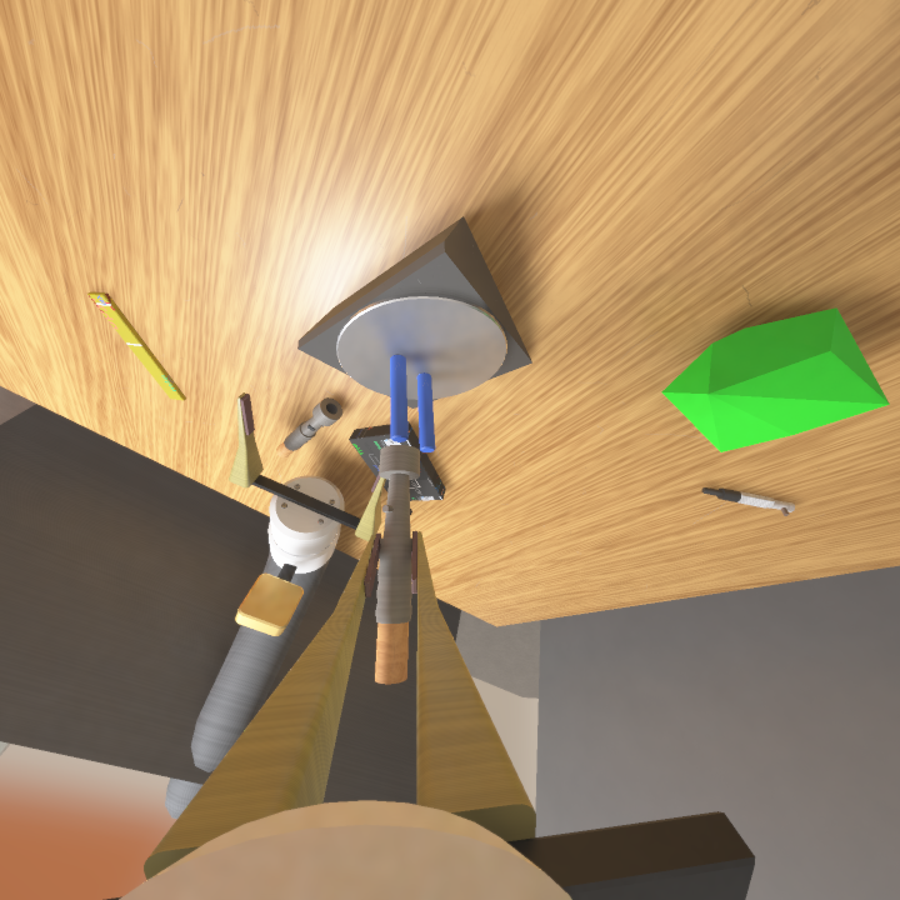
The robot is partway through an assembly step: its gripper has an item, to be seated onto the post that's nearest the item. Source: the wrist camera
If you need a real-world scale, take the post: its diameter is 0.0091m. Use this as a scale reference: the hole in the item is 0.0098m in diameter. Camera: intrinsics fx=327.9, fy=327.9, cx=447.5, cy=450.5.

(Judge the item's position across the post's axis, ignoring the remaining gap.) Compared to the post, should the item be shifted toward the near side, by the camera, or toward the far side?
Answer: Toward the far side, 5.5 mm.

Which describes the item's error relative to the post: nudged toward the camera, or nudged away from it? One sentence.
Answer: It's nudged toward the camera.

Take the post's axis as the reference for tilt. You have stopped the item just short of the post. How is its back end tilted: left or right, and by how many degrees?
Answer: Left, 3.2°
